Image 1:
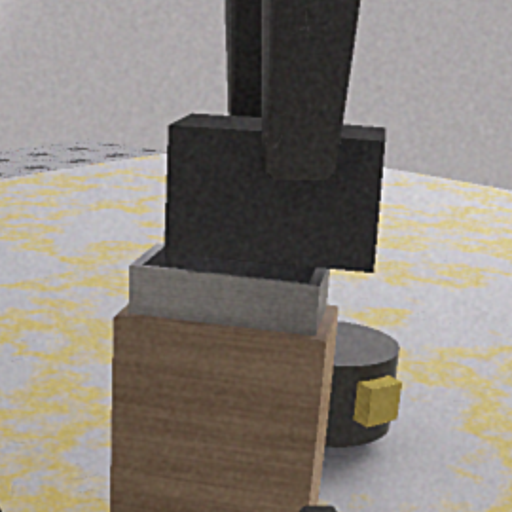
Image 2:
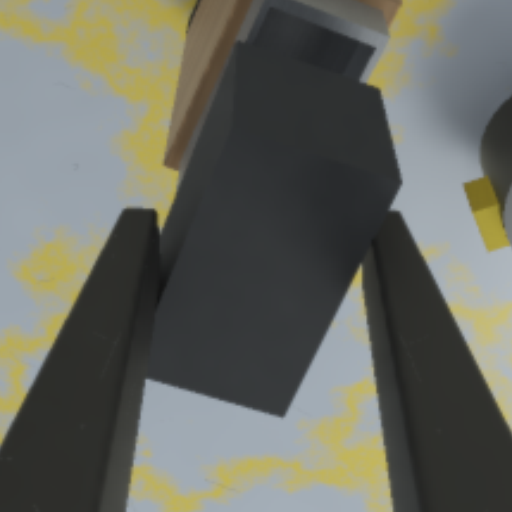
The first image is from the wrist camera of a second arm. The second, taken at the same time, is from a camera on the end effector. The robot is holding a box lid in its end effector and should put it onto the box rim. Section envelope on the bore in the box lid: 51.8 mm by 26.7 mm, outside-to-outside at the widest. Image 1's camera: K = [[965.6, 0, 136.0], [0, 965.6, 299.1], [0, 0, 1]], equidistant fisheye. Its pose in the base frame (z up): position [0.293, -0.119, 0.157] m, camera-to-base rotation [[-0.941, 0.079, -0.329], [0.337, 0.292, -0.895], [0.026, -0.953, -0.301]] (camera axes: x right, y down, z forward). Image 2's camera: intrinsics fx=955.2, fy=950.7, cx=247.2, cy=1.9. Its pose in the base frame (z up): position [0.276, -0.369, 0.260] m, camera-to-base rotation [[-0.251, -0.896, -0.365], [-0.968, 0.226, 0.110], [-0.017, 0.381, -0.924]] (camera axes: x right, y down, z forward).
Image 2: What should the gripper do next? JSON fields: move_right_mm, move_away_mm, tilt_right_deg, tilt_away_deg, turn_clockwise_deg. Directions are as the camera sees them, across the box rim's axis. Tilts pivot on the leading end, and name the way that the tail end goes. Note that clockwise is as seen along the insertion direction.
{"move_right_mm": 3.9, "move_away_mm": -10.5, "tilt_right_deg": 0, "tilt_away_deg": 0, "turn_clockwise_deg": 2}

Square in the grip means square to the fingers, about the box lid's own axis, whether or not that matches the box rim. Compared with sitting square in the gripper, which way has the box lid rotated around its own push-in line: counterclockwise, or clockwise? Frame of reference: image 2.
It has rotated clockwise, by 20 degrees.

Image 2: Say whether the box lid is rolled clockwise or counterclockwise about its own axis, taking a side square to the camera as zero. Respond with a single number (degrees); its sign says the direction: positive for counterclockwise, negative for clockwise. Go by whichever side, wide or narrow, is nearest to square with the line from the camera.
-20

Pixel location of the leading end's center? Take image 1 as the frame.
[274, 249]

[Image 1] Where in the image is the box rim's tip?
[232, 263]

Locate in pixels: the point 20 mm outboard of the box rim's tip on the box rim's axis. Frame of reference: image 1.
[236, 191]

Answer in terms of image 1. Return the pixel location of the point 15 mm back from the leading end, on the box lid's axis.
[278, 195]

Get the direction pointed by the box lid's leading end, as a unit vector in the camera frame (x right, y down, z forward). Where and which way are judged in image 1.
[-0.03, 0.95, 0.30]

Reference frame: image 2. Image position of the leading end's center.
[260, 175]

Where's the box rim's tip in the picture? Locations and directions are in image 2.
[278, 119]

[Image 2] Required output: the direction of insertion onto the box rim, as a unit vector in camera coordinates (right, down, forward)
[0.02, -0.38, 0.92]

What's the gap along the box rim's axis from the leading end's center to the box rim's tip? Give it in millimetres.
4.9 mm

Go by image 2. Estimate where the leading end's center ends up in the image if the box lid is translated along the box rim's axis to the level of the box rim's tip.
[260, 163]

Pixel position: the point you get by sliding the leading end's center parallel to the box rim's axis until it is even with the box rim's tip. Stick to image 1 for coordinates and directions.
[273, 266]
